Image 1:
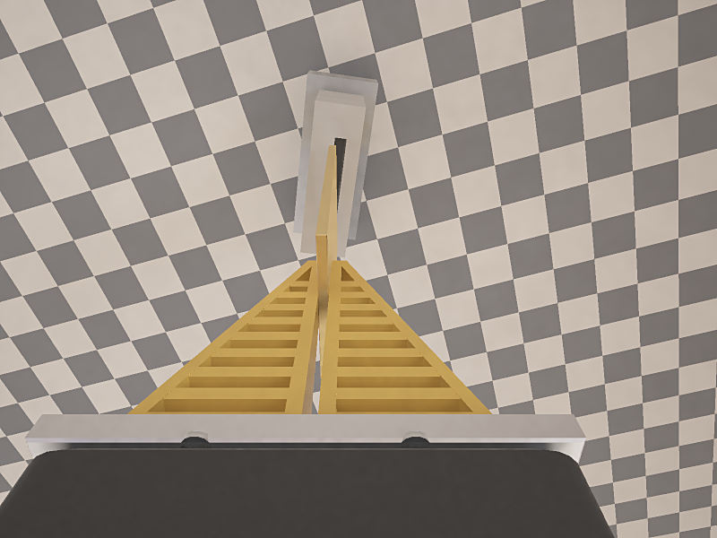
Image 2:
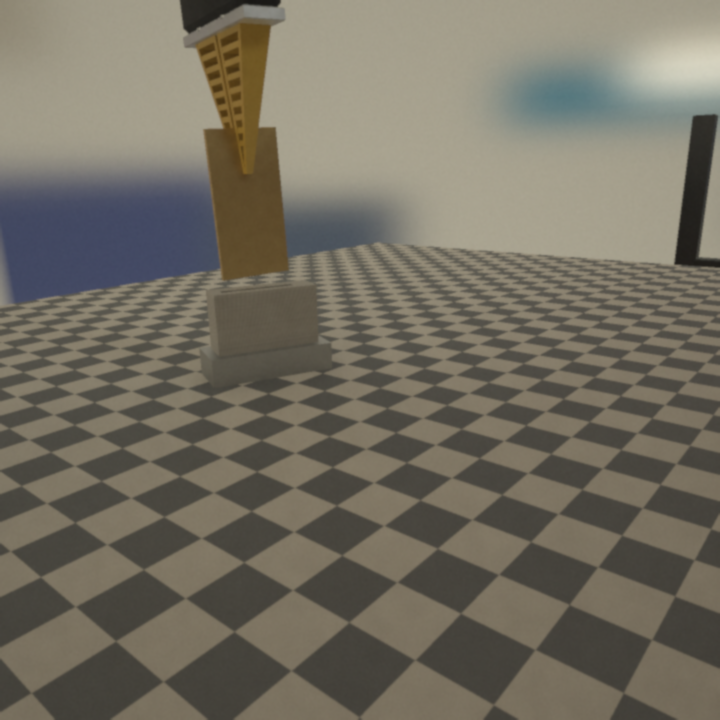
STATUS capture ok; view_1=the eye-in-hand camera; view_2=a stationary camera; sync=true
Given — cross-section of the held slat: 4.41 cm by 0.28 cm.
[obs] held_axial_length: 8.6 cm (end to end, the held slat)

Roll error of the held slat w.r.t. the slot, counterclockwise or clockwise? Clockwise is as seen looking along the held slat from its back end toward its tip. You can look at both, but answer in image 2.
counterclockwise
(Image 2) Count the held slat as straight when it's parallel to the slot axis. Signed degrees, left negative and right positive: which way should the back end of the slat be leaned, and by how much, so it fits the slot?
+2°
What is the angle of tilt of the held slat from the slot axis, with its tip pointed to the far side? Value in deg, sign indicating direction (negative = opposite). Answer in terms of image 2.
0
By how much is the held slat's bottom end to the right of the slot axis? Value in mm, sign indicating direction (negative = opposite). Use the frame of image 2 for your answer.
0
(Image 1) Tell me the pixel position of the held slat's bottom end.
[333, 198]
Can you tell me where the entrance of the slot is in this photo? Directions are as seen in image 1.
[334, 192]
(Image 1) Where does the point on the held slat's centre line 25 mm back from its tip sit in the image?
[331, 222]
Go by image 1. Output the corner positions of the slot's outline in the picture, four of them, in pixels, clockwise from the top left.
[334, 137], [346, 139], [333, 243], [322, 241]
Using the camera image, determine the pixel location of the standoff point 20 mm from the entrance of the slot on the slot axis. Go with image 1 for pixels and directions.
[333, 208]
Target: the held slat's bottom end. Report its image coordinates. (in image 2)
[256, 275]
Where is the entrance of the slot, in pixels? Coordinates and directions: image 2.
[257, 288]
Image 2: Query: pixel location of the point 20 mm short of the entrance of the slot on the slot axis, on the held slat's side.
[255, 256]
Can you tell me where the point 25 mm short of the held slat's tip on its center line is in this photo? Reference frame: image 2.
[251, 234]
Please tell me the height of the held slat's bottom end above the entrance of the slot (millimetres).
8
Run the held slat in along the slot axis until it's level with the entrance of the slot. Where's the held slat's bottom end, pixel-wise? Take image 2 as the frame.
[257, 288]
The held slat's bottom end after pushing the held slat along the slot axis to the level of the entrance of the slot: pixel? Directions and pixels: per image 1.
[333, 192]
